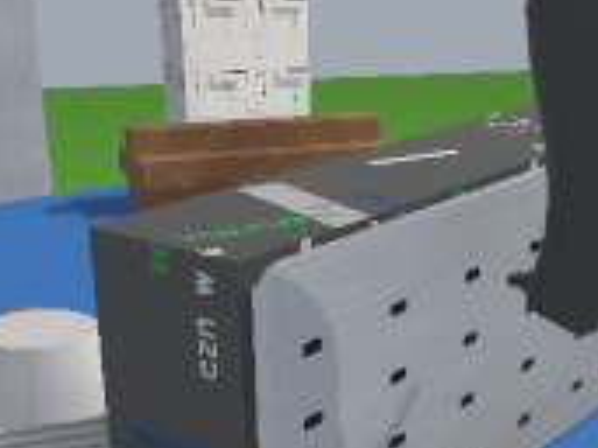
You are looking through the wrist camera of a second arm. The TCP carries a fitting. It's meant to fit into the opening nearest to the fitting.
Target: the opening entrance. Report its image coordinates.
[472, 275]

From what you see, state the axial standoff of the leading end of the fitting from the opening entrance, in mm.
9.1 mm

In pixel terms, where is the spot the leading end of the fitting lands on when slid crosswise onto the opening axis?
[510, 283]

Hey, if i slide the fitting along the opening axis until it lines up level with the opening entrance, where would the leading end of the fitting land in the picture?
[472, 269]
